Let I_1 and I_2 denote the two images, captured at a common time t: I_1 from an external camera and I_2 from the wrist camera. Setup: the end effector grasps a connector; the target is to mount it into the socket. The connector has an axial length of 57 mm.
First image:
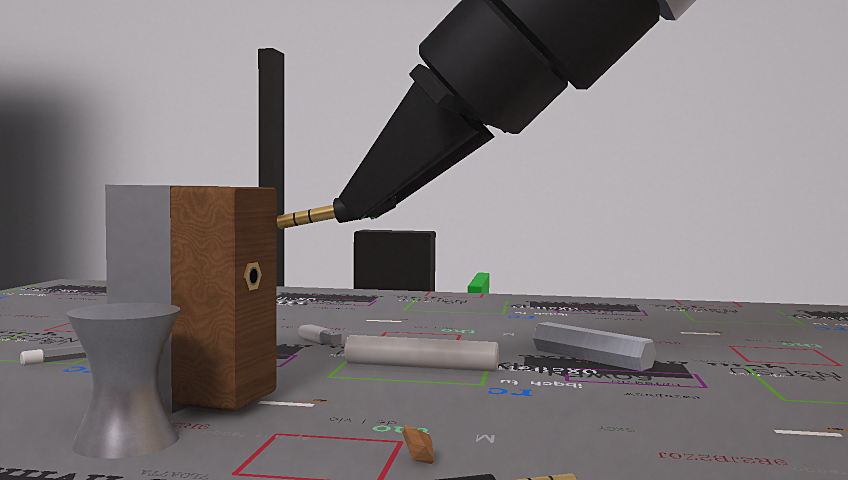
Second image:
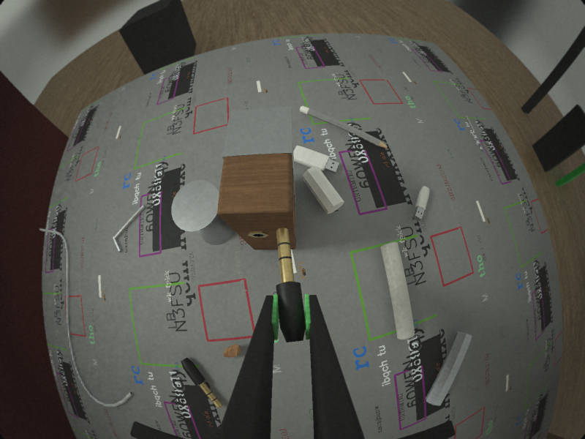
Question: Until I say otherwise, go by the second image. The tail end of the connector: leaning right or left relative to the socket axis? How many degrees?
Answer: Right, 4.5 deg
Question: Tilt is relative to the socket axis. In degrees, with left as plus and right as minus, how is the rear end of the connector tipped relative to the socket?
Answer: -4.5°
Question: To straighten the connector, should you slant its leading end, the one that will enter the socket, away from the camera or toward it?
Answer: toward
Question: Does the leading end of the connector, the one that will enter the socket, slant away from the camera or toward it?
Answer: away
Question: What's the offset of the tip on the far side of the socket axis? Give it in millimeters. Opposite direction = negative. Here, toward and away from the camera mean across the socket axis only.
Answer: -25.5
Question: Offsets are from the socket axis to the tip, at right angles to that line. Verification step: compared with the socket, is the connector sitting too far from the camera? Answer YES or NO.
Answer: NO
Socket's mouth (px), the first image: (253, 276)
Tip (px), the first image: (277, 222)
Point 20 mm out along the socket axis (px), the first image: (293, 278)
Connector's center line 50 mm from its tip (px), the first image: (379, 202)
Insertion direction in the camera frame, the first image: [-0.95, -0.04, 0.32]
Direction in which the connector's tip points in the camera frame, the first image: [-0.96, 0.18, 0.23]
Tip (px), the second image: (282, 229)
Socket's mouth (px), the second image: (258, 235)
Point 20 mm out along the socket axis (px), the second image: (257, 266)
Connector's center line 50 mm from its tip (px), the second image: (293, 326)
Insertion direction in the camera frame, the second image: [-0.01, -0.95, 0.31]
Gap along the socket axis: 2.7 mm
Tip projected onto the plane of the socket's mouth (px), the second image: (282, 224)
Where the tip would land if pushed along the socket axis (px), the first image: (272, 222)
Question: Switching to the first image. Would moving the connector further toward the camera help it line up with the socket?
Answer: Yes
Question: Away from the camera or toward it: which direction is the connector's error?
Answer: Away from the camera.
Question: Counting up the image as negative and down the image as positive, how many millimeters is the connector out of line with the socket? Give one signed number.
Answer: -24.9 mm
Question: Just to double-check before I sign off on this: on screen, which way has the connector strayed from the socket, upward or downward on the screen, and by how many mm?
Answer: Upward, 24.9 mm
